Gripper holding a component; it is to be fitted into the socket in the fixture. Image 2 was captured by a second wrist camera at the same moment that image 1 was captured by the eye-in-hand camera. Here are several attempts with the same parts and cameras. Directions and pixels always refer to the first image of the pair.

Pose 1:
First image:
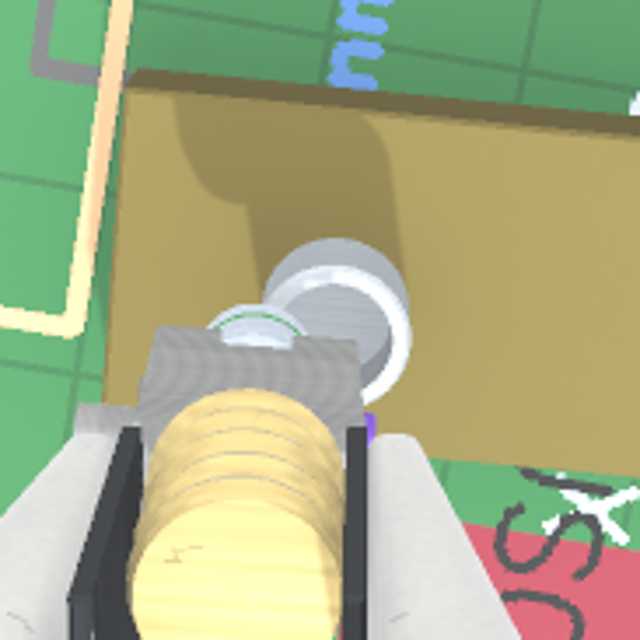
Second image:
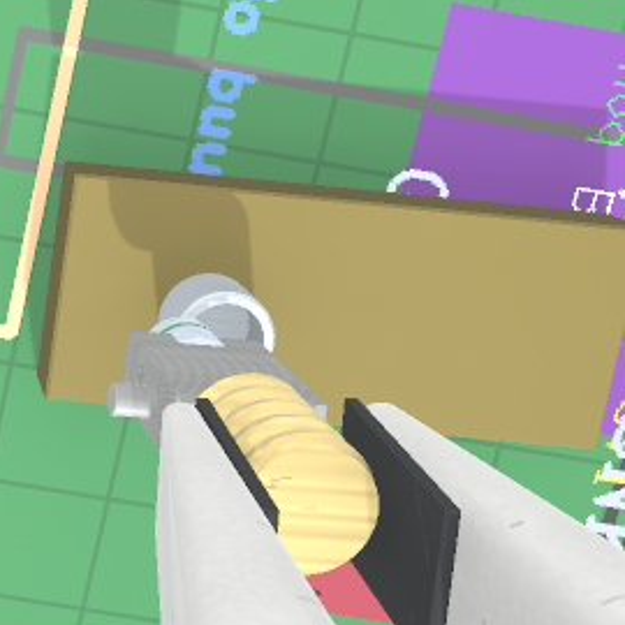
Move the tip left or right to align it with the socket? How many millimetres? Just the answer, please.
6.4 mm right
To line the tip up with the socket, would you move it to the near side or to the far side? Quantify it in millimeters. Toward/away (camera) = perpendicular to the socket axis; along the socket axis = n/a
1.5 mm to the near side
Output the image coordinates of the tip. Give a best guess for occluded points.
(255,351)
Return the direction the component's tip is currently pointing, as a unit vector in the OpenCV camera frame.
[-0.04, -0.18, 0.98]
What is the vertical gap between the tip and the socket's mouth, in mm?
0.8

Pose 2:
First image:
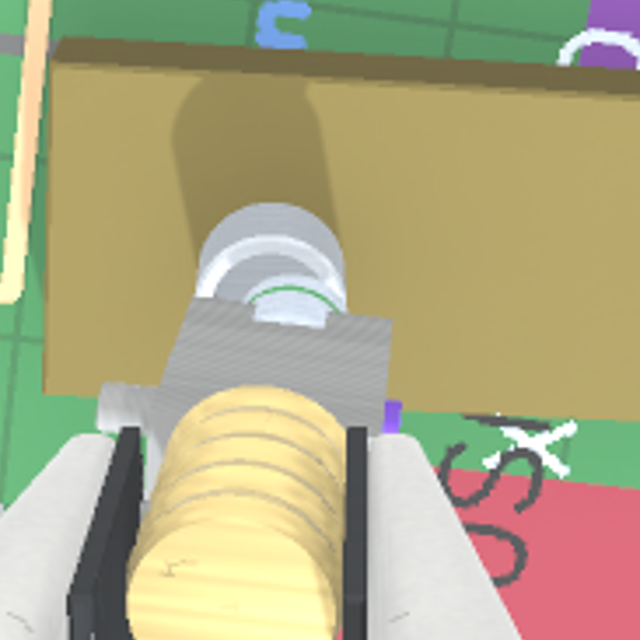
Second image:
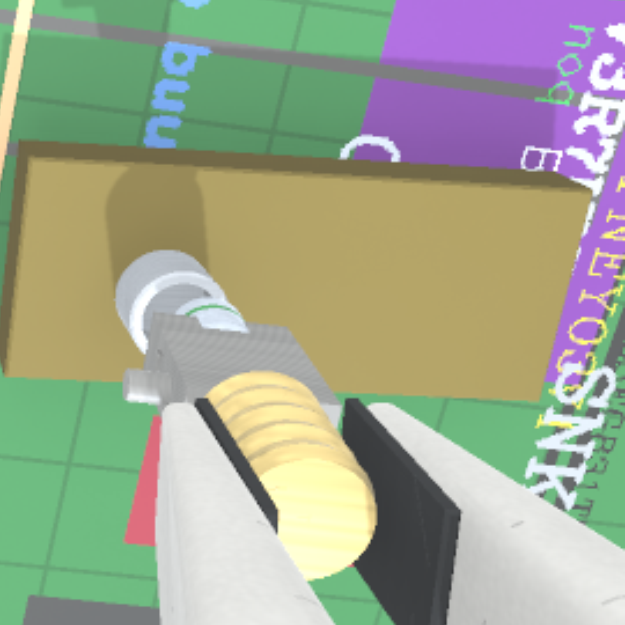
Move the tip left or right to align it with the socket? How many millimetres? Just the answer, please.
2.1 mm left
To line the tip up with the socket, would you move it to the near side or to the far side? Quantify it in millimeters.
0.1 mm to the far side
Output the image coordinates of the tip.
(295,320)
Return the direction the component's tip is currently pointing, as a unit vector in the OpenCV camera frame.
[0.05, -0.27, 0.96]
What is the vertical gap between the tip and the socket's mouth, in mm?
2.5

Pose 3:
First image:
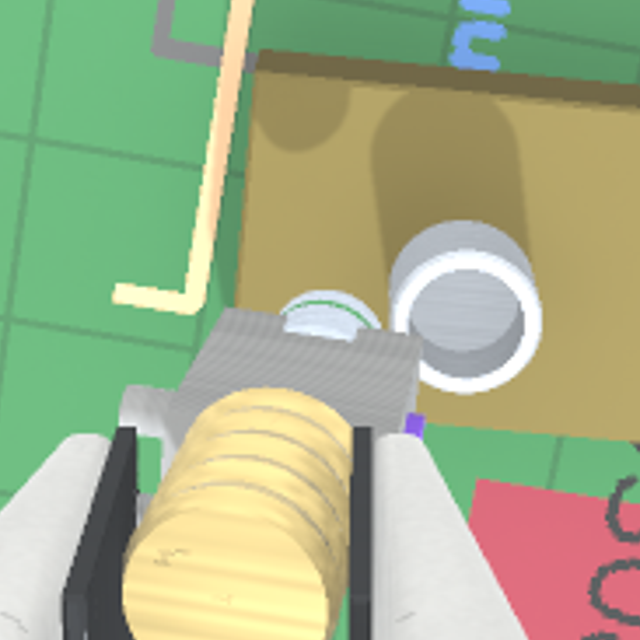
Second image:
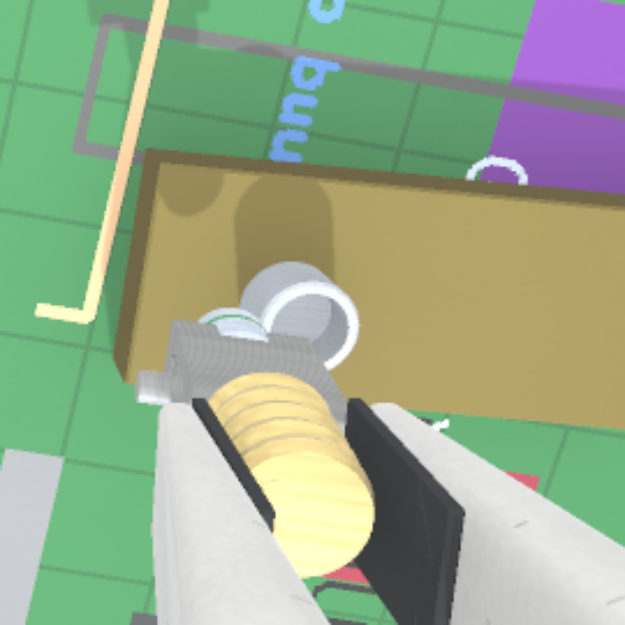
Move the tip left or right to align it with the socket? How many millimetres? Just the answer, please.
11.4 mm right
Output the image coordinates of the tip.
(331,337)
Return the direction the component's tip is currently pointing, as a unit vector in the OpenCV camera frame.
[0.13, -0.22, 0.97]
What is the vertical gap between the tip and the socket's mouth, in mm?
2.5

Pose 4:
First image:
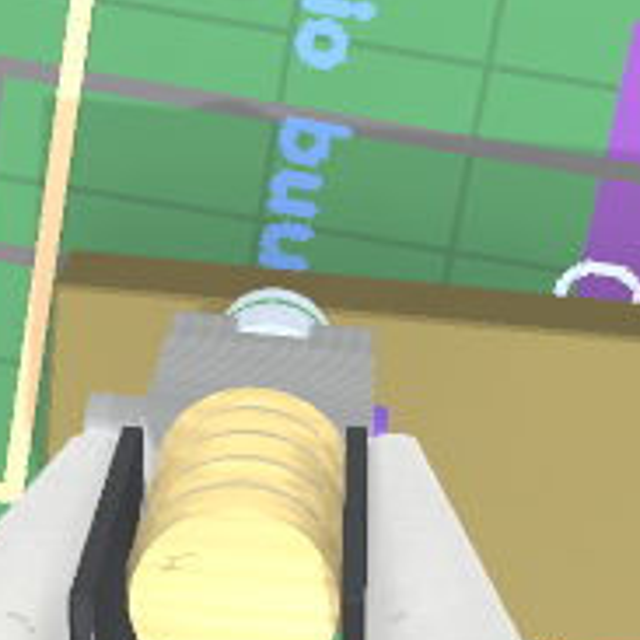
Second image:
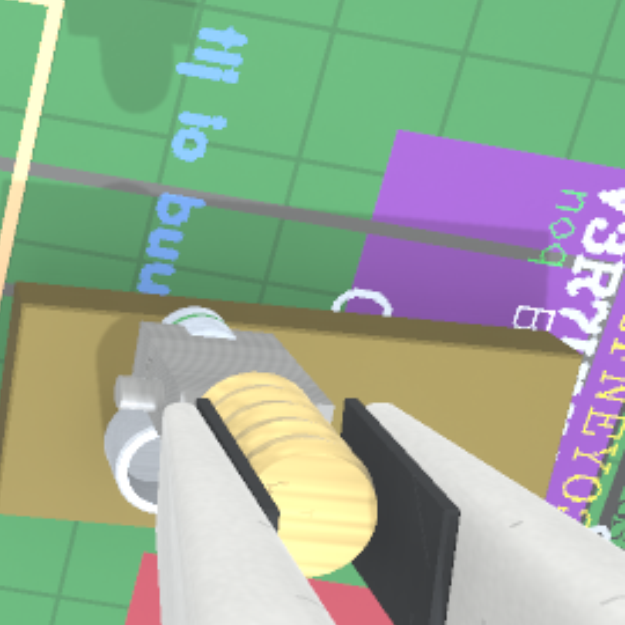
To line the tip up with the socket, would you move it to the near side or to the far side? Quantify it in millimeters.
18.8 mm to the far side
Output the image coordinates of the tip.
(275,335)
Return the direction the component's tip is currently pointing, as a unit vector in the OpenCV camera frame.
[0.00, -0.23, 0.97]
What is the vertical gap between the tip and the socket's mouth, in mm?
0.5

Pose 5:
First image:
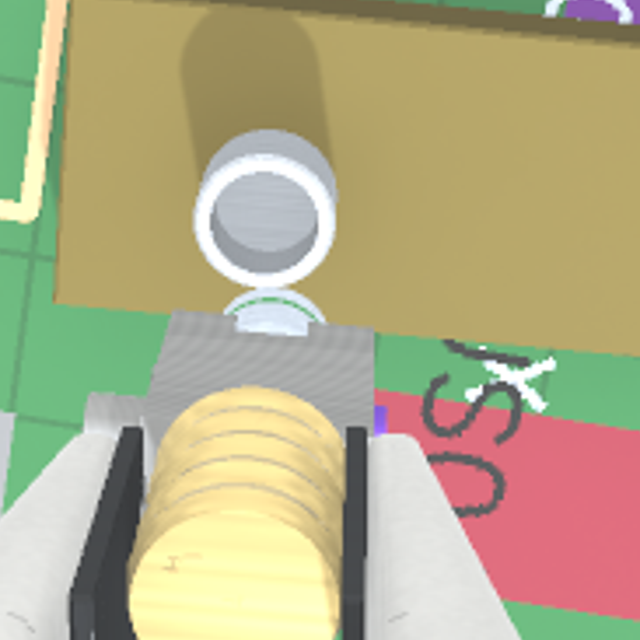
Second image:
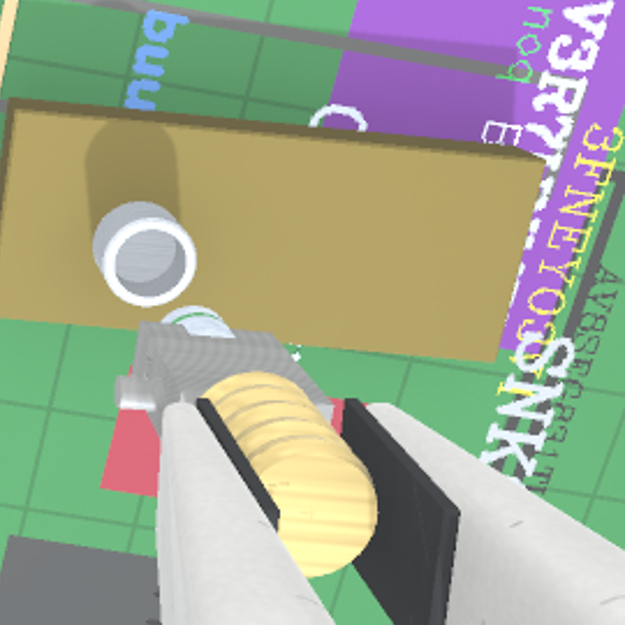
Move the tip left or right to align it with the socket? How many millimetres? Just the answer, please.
2.2 mm left
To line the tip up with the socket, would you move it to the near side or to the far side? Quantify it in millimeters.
4.2 mm to the near side
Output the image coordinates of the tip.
(273,334)
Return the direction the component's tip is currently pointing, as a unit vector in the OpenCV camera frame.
[0.00, -0.23, 0.97]
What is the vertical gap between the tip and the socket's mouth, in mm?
14.4

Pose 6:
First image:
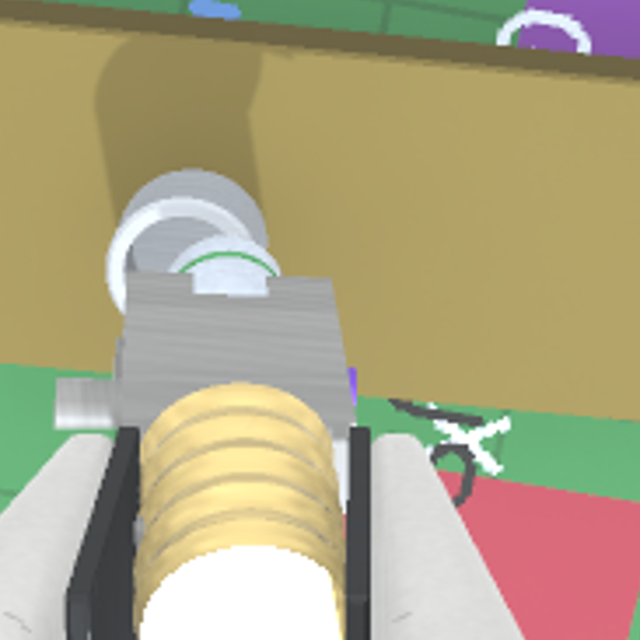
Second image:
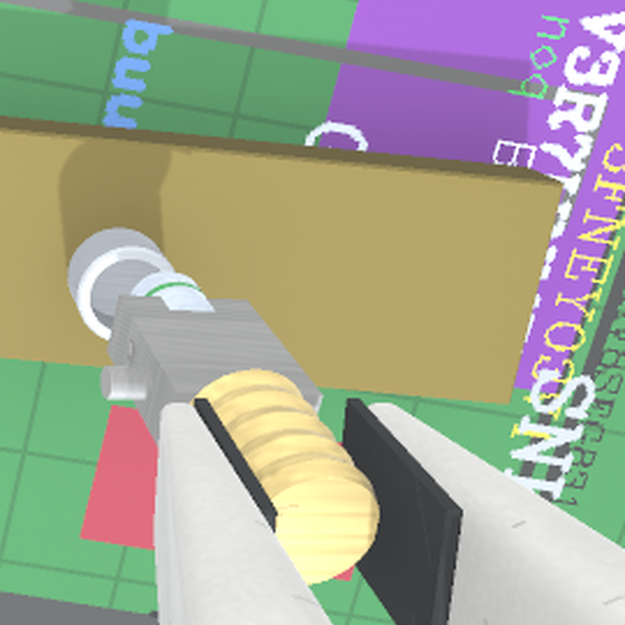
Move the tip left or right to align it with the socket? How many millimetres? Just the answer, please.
3.3 mm left
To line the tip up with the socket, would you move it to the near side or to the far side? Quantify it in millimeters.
1.0 mm to the far side
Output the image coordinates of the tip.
(223,278)
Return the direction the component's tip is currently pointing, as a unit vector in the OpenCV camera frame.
[-0.11, -0.39, 0.91]
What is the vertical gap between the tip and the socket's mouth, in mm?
1.3
